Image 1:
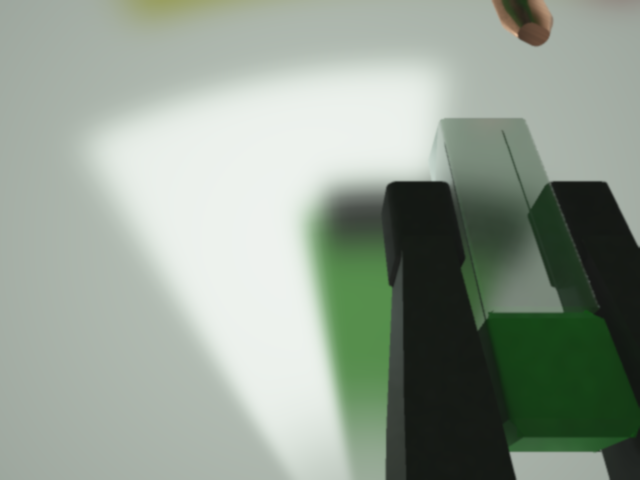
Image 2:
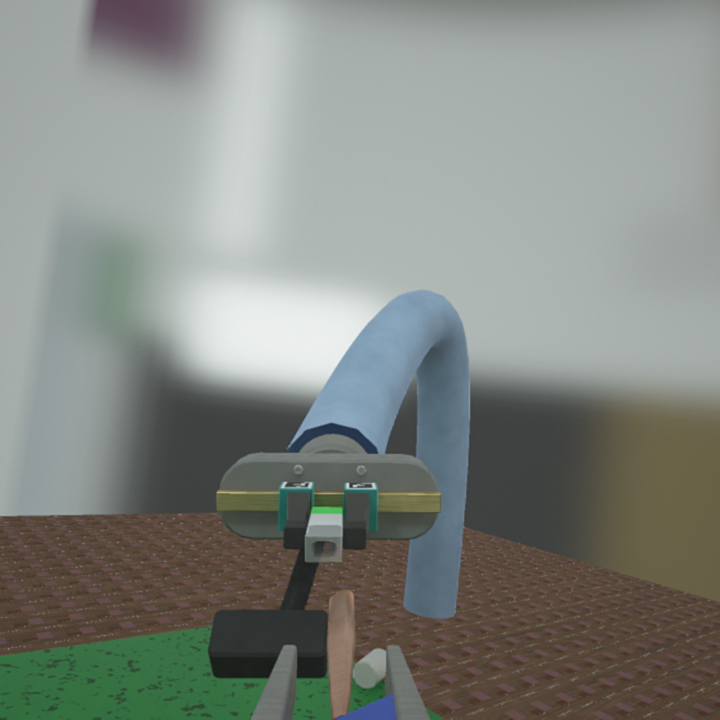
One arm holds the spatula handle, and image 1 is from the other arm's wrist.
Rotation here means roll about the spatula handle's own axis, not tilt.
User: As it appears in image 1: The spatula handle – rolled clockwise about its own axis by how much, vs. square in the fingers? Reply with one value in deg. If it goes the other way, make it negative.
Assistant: 24
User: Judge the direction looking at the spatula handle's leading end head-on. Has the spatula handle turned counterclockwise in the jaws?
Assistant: no
